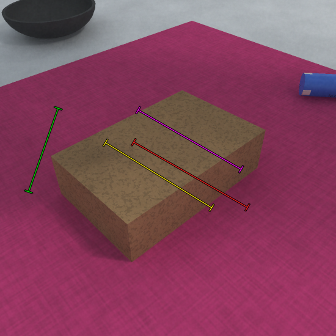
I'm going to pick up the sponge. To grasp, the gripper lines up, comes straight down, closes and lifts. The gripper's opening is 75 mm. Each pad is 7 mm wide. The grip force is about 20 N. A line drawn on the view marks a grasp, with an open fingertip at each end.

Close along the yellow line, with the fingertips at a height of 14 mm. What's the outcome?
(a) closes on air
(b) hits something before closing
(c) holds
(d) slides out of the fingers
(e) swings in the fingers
c
